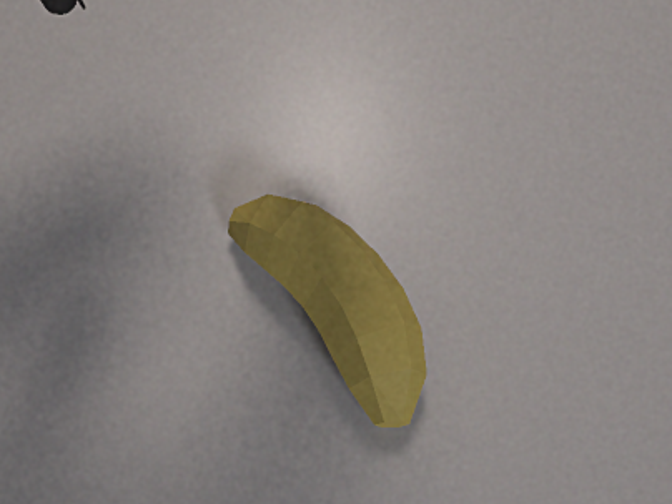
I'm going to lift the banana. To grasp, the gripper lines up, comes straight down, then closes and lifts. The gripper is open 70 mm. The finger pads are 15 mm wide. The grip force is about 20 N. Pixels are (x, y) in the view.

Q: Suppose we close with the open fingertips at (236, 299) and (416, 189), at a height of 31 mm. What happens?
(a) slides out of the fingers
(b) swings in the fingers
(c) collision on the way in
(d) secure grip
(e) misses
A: e
